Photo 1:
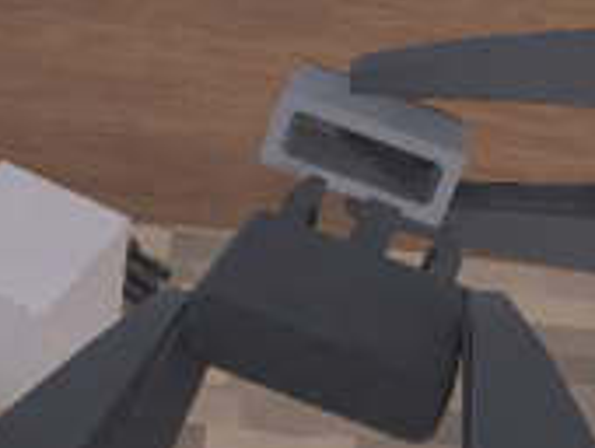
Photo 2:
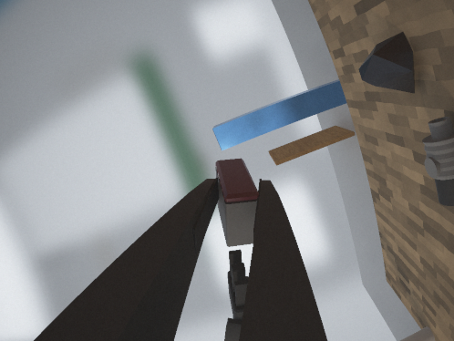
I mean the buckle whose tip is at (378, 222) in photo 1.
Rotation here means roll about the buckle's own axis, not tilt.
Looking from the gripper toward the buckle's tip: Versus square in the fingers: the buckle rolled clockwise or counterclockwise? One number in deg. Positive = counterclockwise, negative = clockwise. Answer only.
-20
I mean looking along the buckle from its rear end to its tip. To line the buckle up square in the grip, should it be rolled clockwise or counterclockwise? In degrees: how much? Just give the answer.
Counterclockwise, 20°
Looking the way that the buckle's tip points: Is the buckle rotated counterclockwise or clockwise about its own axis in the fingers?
Clockwise
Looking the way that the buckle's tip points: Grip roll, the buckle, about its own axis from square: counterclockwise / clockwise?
Clockwise
